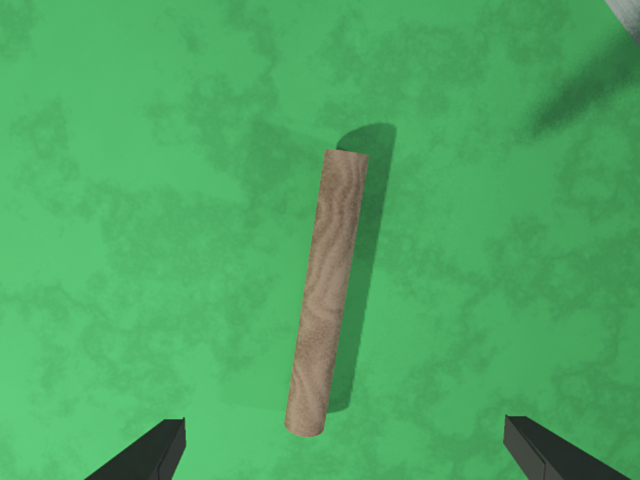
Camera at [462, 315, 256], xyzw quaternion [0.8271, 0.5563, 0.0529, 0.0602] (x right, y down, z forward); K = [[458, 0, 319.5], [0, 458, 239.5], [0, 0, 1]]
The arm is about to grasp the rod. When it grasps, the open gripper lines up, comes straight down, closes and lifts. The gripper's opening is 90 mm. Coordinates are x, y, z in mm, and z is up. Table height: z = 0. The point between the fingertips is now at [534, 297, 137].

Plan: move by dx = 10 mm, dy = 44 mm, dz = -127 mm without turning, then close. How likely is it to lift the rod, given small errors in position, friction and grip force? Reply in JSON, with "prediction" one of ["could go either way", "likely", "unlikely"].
{"prediction": "unlikely"}
